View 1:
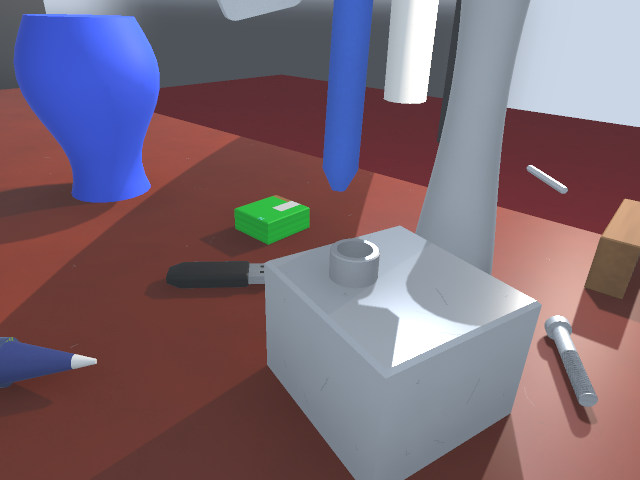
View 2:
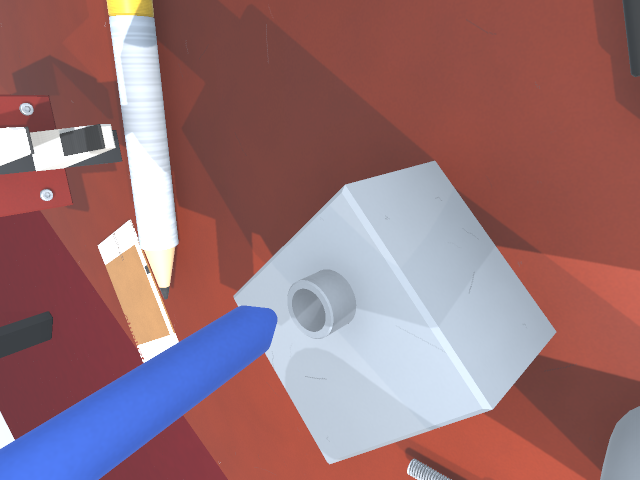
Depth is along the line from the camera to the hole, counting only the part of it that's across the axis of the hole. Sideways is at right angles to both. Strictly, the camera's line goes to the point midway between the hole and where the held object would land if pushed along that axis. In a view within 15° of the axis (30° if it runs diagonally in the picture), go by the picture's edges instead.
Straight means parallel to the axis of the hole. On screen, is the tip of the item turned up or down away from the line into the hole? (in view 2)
up
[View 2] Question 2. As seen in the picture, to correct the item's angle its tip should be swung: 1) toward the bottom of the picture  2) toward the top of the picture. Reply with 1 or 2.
1
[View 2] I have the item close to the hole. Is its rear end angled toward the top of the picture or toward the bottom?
Bottom
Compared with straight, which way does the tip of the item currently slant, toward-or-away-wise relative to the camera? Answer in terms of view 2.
Away from the camera
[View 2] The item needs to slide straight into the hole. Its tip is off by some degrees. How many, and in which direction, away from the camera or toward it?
7 degrees, away from the camera.
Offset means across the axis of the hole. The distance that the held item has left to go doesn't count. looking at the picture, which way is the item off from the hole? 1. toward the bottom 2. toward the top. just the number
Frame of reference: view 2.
2
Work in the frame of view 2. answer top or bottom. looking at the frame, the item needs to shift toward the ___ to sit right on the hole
bottom
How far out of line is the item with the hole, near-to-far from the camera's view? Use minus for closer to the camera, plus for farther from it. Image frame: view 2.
-7 mm
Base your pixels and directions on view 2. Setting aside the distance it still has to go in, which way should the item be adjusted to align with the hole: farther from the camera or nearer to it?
Farther
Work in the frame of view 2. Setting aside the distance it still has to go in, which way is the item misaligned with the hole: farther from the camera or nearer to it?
Nearer
